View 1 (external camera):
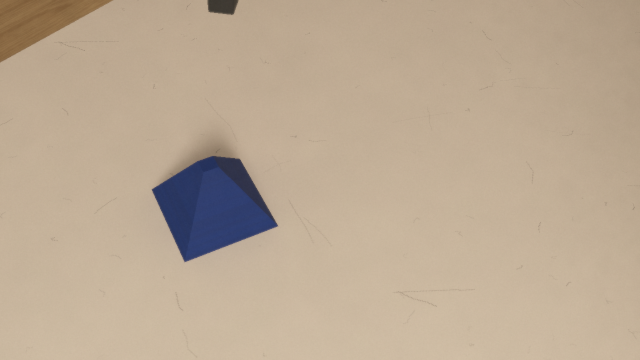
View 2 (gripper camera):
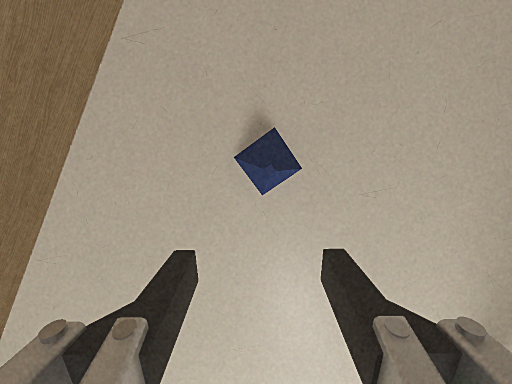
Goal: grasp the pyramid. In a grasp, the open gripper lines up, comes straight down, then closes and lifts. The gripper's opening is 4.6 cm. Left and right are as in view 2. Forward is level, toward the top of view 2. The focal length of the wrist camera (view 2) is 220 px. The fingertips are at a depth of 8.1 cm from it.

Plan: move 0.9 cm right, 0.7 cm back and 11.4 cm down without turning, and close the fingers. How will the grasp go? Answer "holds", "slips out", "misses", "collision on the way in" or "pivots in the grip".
slips out

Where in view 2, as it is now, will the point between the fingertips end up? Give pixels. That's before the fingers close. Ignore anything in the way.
[268, 190]

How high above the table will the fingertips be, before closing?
1.4 cm

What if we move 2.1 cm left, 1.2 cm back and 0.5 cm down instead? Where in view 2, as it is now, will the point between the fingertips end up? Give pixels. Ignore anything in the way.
[207, 283]

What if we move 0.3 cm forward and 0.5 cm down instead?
[259, 251]

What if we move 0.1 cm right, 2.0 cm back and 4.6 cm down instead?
[260, 245]
